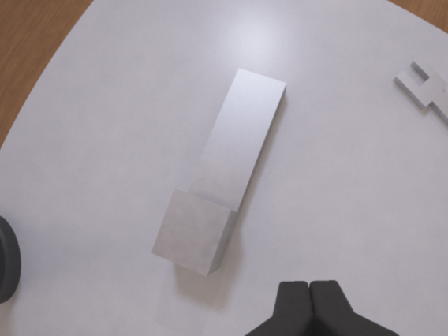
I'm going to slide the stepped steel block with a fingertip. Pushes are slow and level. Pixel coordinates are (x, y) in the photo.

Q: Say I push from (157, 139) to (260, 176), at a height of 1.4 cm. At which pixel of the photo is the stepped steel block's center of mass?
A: (217, 188)

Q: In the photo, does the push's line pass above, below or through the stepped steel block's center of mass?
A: Above it

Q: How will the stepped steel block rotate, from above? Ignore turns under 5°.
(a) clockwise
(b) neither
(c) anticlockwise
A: a
